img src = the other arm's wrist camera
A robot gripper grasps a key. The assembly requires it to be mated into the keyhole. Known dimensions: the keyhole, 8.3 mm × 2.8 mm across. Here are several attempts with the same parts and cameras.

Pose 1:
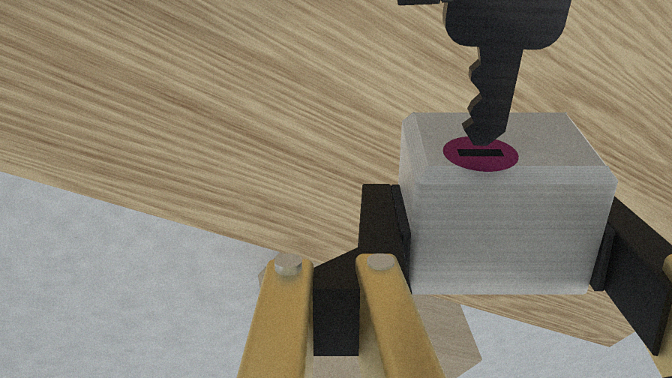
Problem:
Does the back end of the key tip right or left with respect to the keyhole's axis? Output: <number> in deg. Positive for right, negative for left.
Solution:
3
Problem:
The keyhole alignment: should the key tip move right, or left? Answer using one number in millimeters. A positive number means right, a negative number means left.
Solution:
0.5
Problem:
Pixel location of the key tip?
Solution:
[478, 142]
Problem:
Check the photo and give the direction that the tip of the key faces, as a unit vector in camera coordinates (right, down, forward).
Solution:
[-0.05, 0.85, 0.53]

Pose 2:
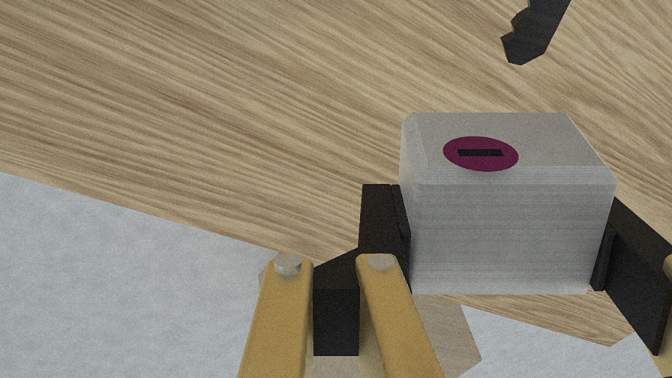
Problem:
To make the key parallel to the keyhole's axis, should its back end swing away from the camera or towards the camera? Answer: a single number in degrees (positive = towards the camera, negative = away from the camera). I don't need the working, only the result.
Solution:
-3
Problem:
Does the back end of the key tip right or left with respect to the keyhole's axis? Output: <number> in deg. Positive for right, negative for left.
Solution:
15
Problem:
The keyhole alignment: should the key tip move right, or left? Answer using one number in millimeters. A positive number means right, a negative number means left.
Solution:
-3.2
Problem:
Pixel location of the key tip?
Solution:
[513, 60]
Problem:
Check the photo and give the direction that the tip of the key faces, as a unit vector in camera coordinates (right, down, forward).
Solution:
[-0.24, 0.75, 0.61]

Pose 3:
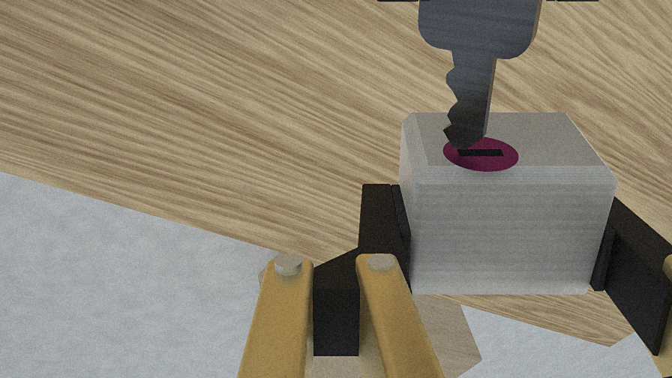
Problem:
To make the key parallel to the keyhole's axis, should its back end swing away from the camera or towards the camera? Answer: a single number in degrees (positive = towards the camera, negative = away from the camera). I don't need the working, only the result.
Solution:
0
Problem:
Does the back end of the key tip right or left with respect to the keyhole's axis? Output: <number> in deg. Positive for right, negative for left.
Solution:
0
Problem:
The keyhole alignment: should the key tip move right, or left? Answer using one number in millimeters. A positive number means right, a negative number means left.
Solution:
3.7
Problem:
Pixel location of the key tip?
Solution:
[461, 146]
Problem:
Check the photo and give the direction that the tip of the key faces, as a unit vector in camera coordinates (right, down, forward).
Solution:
[0.00, 0.85, 0.52]

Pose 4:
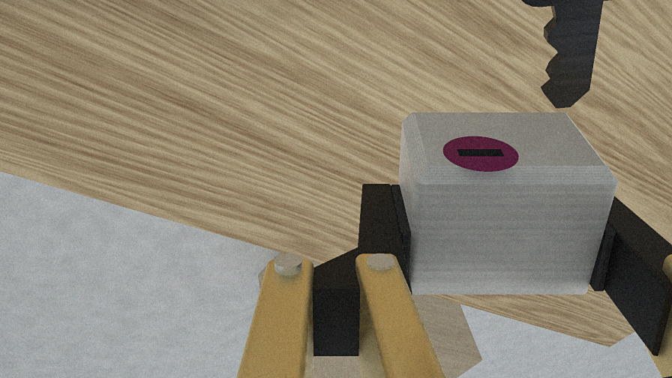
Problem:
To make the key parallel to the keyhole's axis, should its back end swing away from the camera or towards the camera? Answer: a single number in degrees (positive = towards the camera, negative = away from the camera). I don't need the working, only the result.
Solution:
-6
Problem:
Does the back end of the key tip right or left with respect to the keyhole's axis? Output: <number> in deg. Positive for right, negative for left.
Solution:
-4
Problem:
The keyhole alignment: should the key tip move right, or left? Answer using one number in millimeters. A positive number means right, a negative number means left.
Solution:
-12.3
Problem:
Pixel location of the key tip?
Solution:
[561, 104]
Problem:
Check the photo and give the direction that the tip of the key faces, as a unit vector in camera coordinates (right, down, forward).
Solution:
[0.11, 0.80, 0.59]

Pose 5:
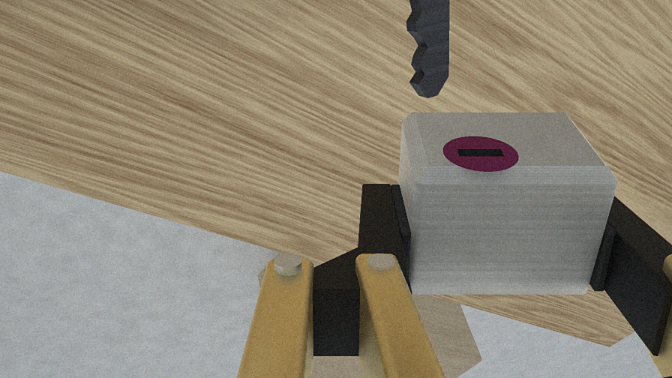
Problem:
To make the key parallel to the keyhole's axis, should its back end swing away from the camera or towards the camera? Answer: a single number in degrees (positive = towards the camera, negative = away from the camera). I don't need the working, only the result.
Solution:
6
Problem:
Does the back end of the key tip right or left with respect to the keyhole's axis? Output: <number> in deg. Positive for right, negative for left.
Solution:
-5
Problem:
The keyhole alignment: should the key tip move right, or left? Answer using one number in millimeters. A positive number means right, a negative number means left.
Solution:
10.6
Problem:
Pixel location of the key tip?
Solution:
[428, 95]
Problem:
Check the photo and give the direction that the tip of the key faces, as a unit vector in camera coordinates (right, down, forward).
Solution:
[0.07, 0.90, 0.42]

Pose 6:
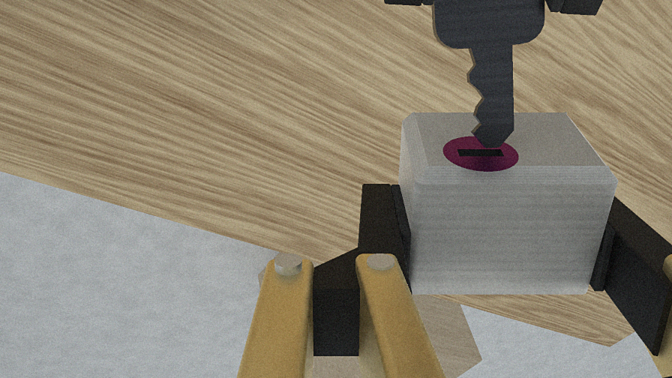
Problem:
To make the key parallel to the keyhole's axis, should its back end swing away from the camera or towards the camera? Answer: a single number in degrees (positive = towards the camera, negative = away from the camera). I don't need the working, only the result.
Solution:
19
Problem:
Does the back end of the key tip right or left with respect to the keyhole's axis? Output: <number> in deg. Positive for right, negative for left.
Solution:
-10
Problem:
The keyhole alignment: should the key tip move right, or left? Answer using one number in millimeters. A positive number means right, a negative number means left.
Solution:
-1.8
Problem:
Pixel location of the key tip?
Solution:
[491, 147]
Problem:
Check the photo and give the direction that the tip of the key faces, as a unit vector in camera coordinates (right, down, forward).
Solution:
[0.08, 0.98, 0.19]

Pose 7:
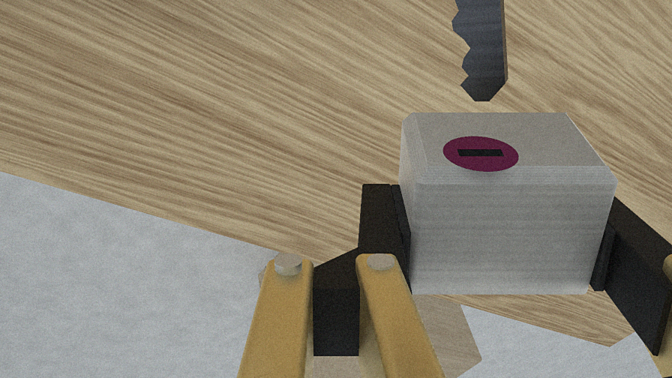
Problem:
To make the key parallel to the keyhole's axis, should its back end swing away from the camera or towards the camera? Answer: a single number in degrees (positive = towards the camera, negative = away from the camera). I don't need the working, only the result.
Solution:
2
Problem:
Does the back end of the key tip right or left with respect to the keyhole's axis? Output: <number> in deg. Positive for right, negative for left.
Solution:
-11
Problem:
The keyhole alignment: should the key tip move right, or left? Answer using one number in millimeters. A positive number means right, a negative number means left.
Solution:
0.7
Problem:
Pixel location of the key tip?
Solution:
[483, 99]
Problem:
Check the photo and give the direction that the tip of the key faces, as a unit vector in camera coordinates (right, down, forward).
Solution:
[0.18, 0.88, 0.44]
